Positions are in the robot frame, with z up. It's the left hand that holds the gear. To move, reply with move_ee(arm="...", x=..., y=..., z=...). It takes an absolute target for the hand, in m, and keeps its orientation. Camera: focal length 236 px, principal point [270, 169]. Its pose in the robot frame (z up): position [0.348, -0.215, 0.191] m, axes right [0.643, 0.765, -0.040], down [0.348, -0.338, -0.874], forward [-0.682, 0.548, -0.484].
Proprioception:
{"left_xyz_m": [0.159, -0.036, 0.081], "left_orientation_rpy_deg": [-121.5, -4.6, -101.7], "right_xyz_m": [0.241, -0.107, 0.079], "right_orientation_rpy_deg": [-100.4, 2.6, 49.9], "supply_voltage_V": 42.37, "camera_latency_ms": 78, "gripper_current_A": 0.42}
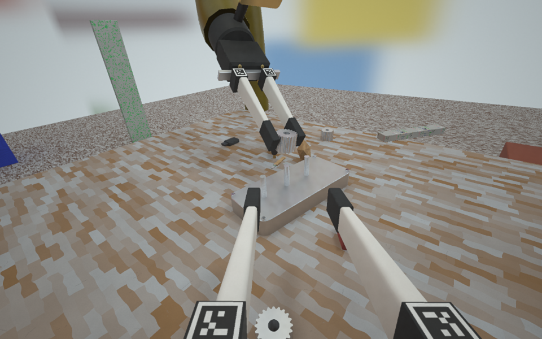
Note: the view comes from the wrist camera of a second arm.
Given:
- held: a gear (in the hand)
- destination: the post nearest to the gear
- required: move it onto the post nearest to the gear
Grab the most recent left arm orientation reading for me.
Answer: [-121.5, -4.6, -101.7]
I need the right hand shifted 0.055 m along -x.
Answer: move_ee(arm="right", x=0.186, y=-0.107, z=0.079)
